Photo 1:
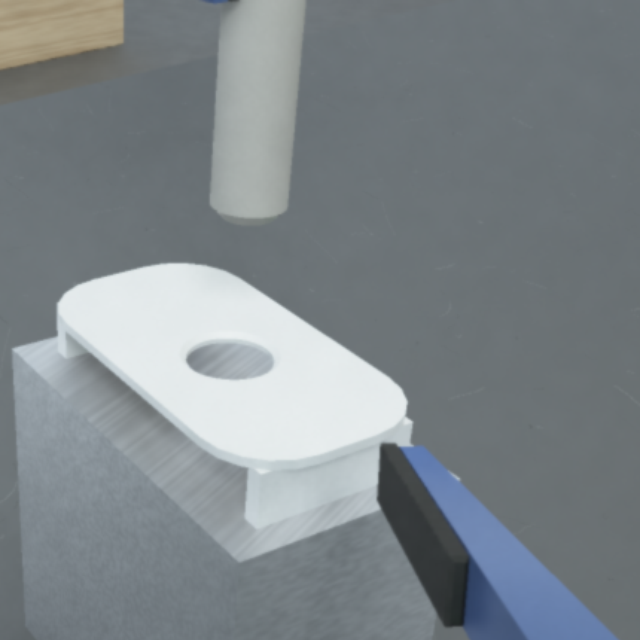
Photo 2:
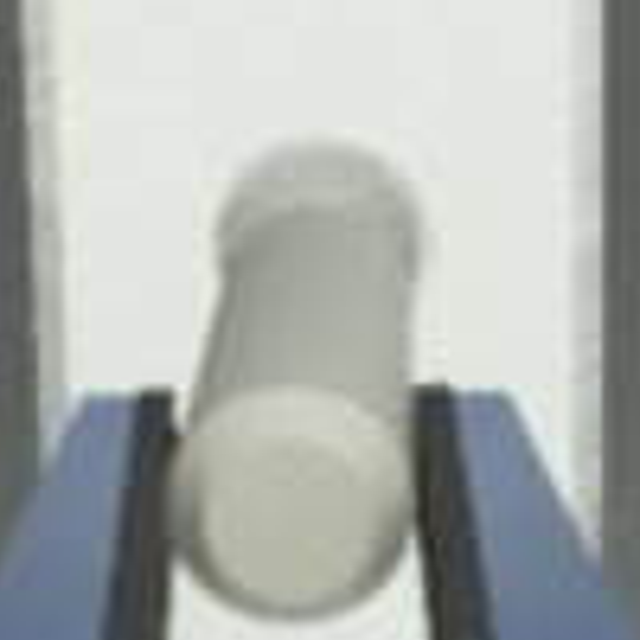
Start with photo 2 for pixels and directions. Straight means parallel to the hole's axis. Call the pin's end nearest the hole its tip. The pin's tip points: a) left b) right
b

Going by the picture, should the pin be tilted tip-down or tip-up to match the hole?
tip-down

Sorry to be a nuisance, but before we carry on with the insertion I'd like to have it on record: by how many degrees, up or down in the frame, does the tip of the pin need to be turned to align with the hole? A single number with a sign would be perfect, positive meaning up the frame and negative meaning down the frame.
-2°

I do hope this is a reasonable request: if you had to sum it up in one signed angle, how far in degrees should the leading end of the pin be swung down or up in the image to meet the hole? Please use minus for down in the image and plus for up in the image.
-2°

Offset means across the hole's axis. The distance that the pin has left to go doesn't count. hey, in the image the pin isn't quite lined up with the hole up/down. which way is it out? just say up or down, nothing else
up

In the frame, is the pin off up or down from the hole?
up

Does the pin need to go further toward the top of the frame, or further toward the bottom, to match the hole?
Further toward the bottom
